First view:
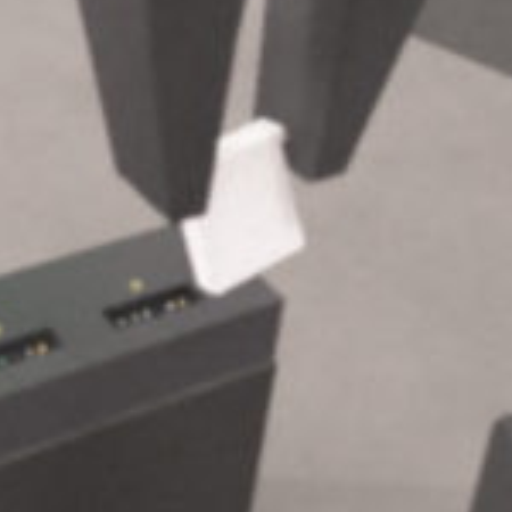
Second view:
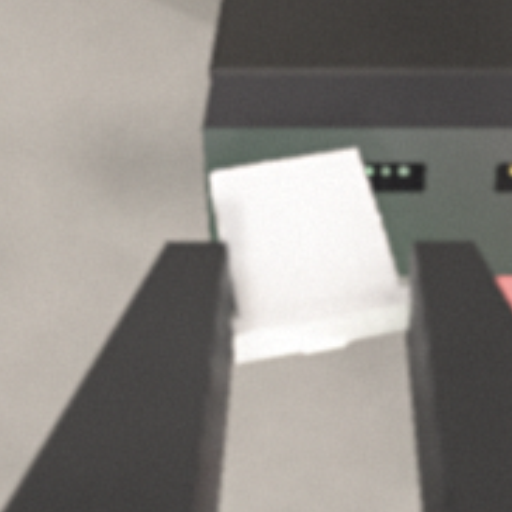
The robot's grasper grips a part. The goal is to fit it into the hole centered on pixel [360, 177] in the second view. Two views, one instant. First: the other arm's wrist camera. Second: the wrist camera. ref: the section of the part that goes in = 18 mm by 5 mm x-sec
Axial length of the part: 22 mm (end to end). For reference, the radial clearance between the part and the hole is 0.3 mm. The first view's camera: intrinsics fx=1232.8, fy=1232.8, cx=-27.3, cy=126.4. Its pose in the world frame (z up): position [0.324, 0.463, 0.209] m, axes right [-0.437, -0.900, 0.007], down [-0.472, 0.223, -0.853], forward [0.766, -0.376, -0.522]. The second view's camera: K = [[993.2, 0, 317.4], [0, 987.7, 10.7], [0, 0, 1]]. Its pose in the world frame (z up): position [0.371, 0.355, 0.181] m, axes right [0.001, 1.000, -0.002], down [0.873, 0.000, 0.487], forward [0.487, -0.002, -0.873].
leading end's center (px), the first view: (252, 265)
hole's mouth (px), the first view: (153, 304)
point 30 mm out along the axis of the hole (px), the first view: (169, 160)
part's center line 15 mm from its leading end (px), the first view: (232, 187)
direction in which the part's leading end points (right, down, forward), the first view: [0.30, 0.87, 0.40]
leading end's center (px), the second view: (284, 172)
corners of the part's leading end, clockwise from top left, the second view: (210, 171), (356, 147), (354, 172), (212, 196)
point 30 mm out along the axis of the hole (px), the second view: (369, 343)
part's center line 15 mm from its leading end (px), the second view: (311, 276)
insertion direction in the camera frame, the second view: [0.00, -0.49, 0.87]
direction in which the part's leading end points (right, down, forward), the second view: [-0.22, -0.67, 0.71]
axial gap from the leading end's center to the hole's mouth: 0.0137 m
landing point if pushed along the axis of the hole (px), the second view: (287, 108)
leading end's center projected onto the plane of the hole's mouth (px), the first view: (242, 329)

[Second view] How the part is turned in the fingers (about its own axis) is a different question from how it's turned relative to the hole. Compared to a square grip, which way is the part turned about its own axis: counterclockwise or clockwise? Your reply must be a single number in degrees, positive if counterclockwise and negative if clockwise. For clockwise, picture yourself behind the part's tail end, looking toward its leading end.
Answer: -2

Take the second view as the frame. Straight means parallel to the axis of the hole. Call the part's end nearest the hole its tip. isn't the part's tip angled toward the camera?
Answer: yes

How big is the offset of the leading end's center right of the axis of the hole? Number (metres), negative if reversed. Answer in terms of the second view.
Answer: -0.0100

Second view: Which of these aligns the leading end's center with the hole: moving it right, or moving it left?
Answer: right

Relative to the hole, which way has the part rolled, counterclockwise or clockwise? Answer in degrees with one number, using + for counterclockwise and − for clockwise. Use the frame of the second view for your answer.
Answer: 0

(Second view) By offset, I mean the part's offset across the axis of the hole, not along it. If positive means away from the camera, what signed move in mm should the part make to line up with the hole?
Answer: +11.9 mm

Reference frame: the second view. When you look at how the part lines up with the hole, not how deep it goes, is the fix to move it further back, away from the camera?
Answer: Yes

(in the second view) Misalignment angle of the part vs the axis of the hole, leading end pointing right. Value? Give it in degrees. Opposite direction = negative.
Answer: -13

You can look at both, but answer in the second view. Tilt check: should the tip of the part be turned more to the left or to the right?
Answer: right

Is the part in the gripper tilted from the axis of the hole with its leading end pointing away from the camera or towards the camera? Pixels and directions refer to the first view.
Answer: towards

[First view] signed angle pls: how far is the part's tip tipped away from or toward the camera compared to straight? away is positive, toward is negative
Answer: -2°
